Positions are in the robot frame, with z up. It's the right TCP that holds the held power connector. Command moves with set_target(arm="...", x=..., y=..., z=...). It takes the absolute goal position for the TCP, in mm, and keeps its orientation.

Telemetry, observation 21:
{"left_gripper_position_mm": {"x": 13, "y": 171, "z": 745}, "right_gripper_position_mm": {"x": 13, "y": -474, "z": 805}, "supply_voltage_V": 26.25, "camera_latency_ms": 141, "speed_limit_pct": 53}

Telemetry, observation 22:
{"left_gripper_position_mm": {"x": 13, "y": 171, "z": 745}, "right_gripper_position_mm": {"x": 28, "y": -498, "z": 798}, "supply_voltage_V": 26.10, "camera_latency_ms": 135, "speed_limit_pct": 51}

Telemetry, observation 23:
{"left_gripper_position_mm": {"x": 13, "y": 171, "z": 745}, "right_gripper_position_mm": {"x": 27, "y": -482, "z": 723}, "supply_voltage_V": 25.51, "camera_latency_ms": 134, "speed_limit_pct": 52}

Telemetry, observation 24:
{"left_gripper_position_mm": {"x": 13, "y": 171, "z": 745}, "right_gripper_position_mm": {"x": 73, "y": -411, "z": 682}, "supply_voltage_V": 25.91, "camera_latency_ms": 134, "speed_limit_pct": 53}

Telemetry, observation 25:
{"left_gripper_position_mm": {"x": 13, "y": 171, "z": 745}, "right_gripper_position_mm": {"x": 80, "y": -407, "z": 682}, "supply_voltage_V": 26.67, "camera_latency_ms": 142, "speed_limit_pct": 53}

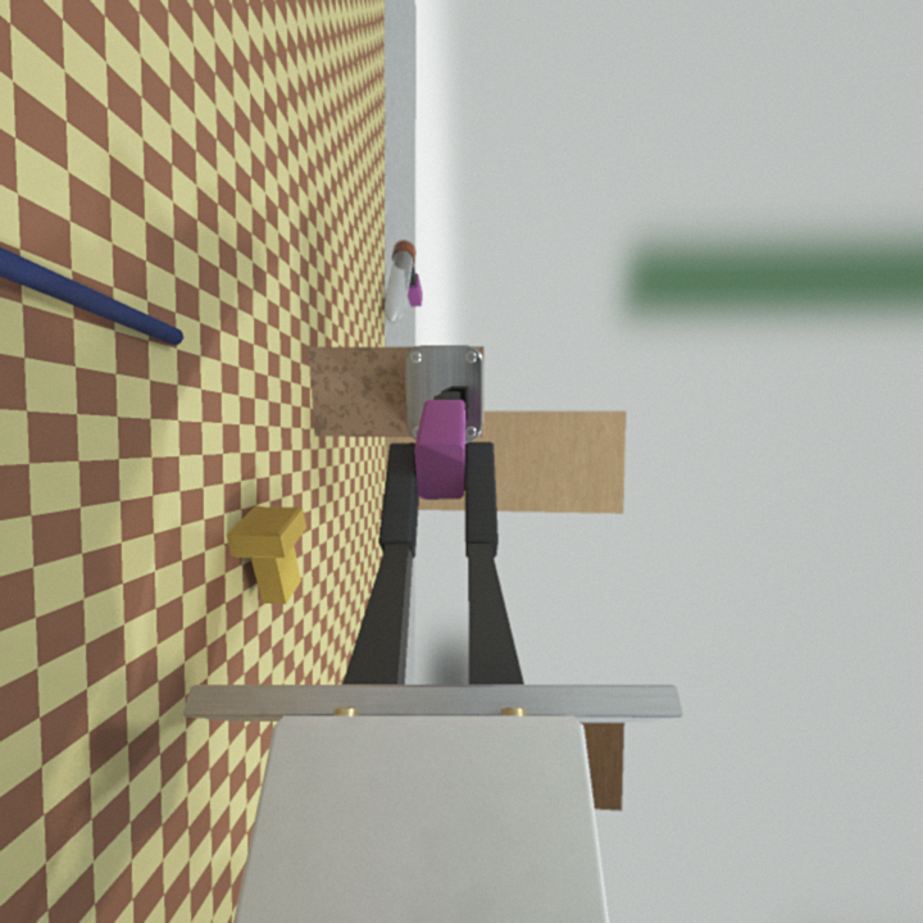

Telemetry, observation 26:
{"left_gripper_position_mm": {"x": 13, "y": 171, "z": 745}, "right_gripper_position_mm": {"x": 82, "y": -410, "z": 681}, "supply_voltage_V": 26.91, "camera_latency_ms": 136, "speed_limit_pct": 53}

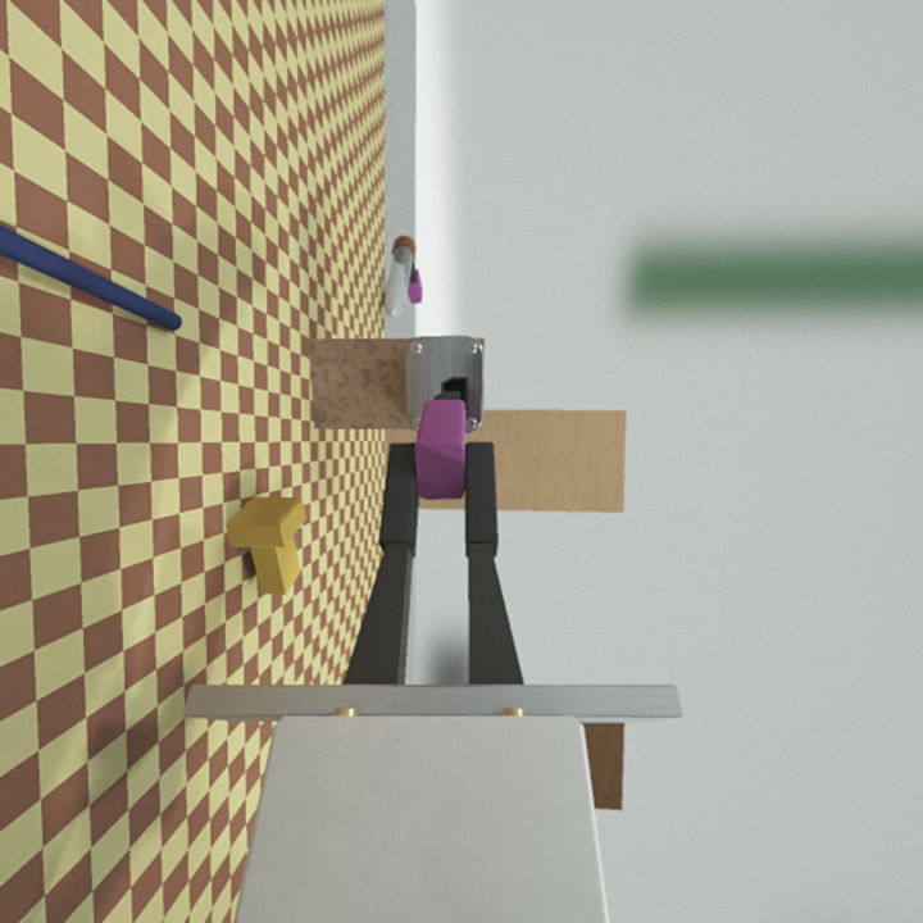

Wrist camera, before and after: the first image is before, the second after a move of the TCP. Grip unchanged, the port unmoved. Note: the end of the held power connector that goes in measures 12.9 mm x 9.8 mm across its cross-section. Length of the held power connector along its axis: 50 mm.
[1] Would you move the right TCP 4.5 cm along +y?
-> set_target(arm="right", x=82, y=-365, z=681)
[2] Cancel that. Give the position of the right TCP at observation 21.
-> {"x": 13, "y": -474, "z": 805}
